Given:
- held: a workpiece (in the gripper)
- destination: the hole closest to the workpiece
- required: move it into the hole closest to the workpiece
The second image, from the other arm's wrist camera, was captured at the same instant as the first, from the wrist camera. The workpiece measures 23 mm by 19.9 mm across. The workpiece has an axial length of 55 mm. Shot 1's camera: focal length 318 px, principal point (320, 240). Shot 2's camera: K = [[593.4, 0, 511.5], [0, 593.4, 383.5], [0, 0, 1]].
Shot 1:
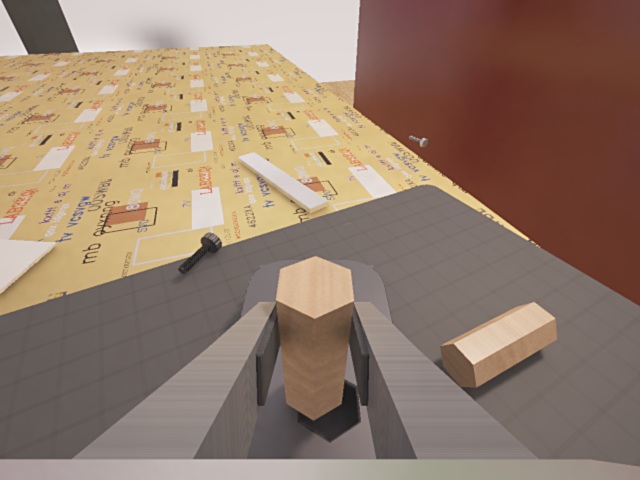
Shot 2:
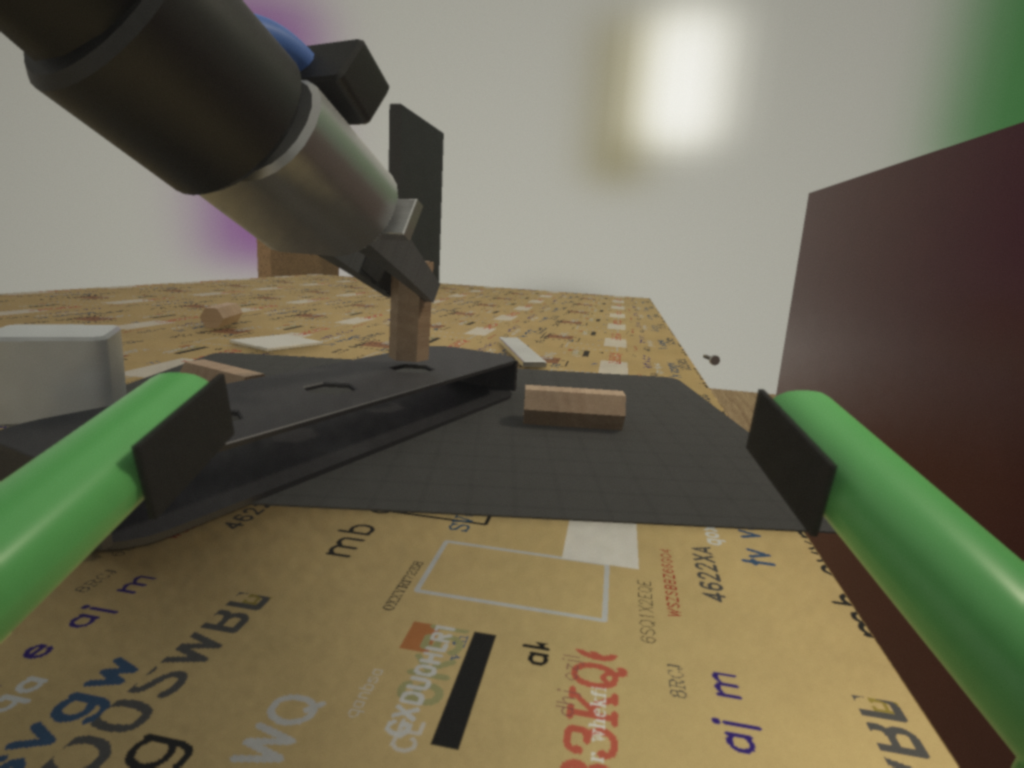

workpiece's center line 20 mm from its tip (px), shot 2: (410, 323)

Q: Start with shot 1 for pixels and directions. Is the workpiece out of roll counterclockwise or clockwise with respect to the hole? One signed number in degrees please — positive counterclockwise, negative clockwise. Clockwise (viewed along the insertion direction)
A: 0
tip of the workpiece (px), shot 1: (314, 388)

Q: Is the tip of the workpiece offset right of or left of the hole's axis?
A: left

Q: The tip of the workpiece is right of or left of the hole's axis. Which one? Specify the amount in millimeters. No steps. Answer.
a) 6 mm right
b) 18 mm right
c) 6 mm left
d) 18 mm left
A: c

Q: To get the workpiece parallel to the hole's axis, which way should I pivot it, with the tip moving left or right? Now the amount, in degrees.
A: 1° right

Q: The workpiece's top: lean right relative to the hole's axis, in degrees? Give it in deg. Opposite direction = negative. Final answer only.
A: 1
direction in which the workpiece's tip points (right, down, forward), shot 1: [-0.02, 0.79, 0.61]
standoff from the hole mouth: 5 mm
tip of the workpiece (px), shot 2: (408, 358)
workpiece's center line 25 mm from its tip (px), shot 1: (314, 349)
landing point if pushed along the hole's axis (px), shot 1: (314, 394)
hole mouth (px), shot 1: (328, 403)
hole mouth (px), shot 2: (412, 368)
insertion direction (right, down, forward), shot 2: [-0.06, 0.97, 0.22]
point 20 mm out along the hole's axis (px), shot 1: (329, 376)
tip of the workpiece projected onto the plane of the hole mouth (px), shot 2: (408, 366)
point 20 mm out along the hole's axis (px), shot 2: (413, 333)
